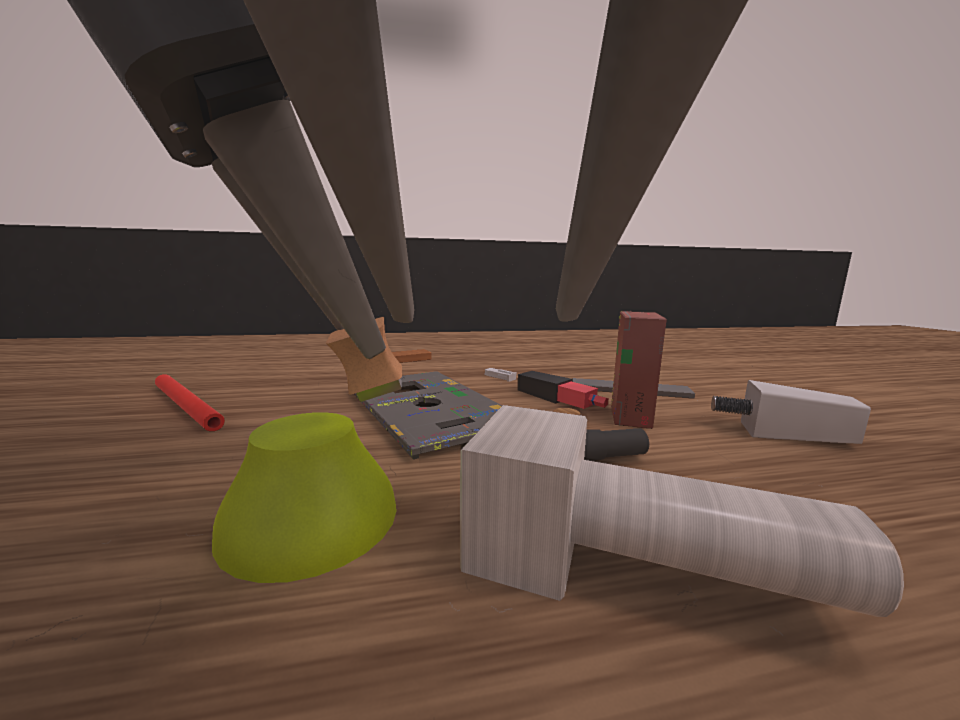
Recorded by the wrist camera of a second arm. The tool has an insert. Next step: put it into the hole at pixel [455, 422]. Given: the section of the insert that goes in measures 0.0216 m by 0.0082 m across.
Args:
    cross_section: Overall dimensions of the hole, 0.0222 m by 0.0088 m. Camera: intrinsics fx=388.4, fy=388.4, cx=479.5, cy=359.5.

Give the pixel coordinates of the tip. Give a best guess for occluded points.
(381, 392)

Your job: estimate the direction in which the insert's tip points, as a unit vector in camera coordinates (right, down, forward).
[0.25, 0.88, 0.40]

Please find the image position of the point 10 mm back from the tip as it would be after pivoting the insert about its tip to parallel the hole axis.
(380, 373)

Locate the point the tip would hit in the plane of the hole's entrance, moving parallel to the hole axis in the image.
(383, 436)

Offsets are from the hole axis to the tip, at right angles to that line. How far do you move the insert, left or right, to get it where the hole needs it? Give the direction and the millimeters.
39 mm right

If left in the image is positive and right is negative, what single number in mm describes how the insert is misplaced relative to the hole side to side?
+39 mm

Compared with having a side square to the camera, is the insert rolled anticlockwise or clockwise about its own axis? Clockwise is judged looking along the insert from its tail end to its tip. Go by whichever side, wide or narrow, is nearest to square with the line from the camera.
Clockwise

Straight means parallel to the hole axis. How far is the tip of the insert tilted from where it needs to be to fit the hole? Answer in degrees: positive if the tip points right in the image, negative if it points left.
+17.0°

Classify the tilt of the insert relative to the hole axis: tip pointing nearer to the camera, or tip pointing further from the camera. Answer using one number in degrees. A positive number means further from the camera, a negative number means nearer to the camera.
8.9

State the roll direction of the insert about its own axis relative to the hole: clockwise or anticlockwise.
Clockwise

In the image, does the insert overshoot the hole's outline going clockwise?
Yes.

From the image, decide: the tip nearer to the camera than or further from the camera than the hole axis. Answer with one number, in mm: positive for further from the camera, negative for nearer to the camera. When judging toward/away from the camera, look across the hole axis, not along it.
-14

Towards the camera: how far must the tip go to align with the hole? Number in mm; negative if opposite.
-14

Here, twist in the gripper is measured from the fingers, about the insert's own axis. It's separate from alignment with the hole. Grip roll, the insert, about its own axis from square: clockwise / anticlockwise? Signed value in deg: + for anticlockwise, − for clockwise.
-21.9
